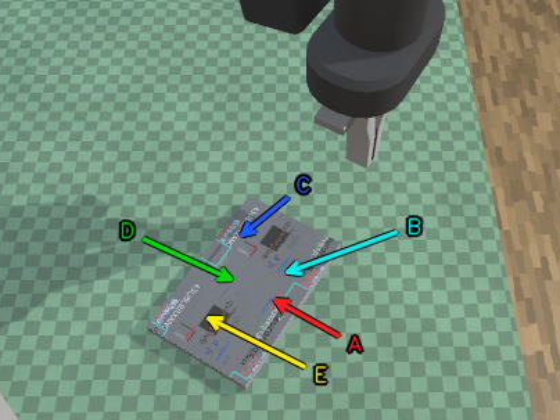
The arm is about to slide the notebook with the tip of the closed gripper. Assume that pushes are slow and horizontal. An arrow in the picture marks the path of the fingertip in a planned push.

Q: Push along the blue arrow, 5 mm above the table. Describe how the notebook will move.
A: It slides, and turns counterclockwise by about 15° (seen from above).

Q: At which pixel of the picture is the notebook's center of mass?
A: (247, 285)

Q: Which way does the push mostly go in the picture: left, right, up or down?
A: left

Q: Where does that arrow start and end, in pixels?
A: From (287, 198) to (242, 234)
